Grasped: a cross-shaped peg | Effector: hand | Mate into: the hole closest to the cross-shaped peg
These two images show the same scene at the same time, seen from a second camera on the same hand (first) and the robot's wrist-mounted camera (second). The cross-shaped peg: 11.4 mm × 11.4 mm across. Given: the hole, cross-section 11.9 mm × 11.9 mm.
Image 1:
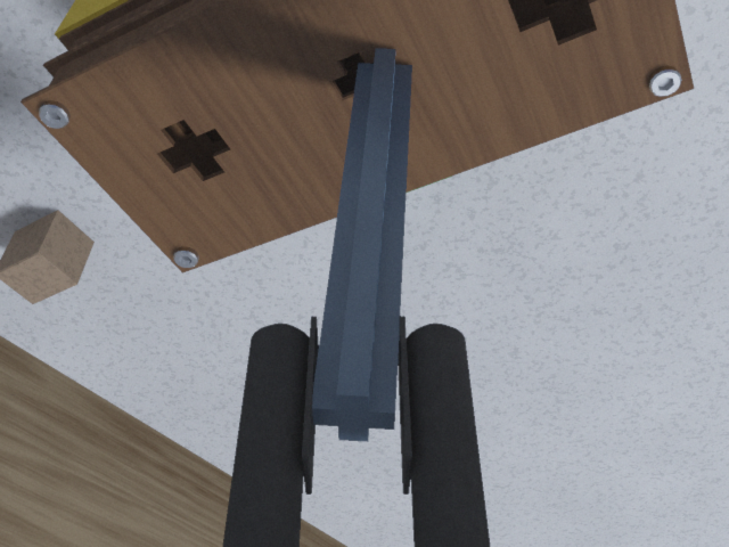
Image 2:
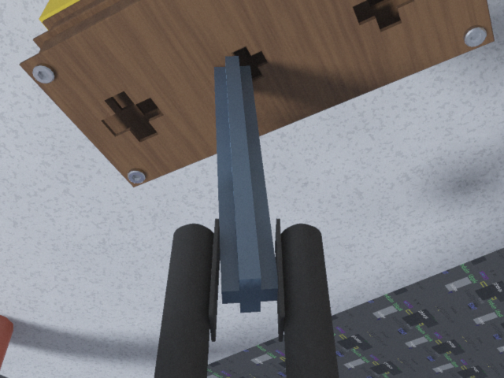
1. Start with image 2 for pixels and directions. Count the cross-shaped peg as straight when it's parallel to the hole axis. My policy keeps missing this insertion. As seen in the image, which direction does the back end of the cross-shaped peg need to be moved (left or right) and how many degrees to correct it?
Left, 2 degrees
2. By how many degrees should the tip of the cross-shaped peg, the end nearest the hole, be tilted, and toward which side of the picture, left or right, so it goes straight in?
2° to the right
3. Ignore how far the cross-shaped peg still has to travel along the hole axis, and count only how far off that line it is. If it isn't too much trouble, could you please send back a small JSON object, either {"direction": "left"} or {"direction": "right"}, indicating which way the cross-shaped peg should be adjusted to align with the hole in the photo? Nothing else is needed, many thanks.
{"direction": "right"}
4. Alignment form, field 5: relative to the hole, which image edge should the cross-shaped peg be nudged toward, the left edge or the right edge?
Right edge
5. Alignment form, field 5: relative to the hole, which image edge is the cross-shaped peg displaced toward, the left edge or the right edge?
Left edge
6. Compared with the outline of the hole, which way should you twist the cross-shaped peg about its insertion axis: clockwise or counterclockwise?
Twist it counterclockwise.
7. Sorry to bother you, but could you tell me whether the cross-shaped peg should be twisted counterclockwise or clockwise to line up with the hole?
Counterclockwise
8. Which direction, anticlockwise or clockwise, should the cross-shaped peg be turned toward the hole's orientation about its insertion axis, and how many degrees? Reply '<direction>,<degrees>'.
anticlockwise,26
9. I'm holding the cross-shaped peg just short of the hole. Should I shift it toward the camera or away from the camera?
I should shift it toward the camera.
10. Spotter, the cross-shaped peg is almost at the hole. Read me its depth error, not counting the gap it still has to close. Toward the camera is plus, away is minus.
-2 mm
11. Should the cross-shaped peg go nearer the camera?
Yes
